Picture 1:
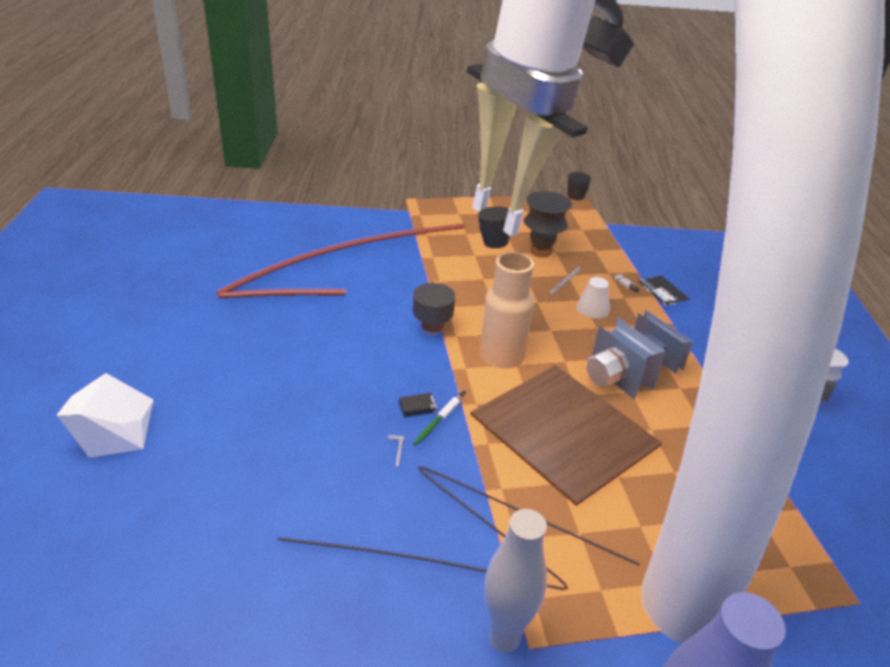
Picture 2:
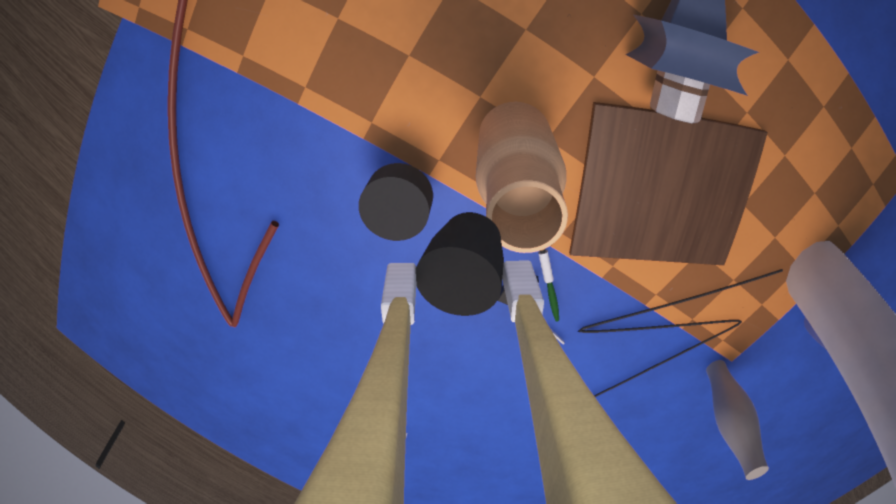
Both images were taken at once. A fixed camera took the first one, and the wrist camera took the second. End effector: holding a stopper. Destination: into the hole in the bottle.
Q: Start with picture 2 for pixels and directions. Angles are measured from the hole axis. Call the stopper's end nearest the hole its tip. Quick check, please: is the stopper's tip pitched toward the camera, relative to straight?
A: Yes
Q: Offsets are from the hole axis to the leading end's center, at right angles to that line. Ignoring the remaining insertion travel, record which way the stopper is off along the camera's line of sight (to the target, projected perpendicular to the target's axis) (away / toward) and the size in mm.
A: Away, 2.0 mm
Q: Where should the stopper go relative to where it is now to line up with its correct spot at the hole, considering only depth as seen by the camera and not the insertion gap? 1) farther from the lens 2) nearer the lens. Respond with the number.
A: 2
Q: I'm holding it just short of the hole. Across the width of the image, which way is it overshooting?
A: To the left.
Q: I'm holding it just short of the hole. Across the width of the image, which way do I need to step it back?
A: To the right.
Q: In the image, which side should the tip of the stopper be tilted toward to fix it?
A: Left
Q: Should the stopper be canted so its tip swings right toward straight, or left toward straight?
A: Left
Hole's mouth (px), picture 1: (515, 261)
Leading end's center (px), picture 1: (496, 243)
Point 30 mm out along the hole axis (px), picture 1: (519, 231)
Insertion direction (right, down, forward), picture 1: [-0.06, 0.79, 0.61]
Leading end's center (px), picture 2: (472, 236)
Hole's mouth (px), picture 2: (527, 218)
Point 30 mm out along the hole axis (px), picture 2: (532, 261)
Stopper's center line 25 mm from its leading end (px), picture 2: (459, 277)
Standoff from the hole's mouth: 9.7 mm
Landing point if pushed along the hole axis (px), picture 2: (473, 224)
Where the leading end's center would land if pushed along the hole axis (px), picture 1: (495, 252)
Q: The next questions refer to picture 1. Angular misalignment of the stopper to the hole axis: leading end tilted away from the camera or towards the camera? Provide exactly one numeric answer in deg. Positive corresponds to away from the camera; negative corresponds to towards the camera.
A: -3
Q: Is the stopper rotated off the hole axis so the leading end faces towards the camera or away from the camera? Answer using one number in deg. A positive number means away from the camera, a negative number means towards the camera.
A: -3
